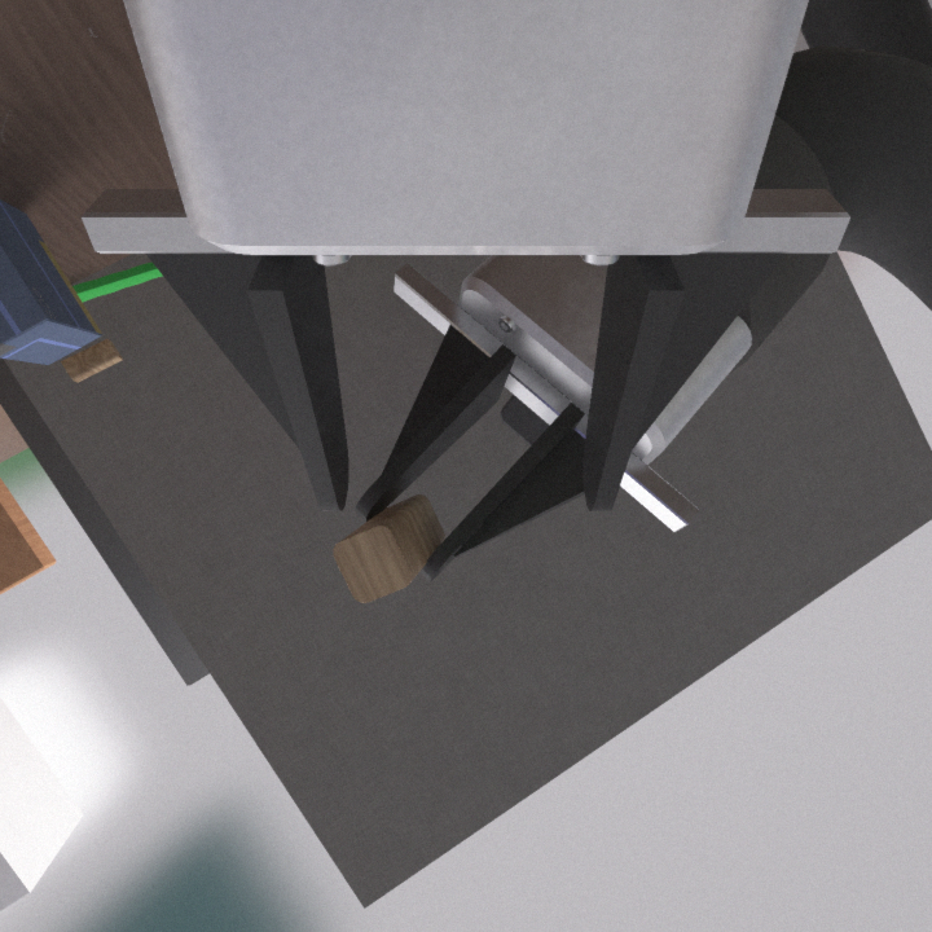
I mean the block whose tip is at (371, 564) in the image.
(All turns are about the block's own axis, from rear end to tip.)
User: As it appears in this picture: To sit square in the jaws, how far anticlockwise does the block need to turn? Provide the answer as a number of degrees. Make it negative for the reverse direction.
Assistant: +26
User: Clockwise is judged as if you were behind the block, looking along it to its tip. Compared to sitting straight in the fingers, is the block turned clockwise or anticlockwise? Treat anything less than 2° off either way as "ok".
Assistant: anticlockwise
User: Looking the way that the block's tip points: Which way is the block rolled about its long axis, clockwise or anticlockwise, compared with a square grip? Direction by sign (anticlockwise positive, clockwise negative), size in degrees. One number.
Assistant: +26
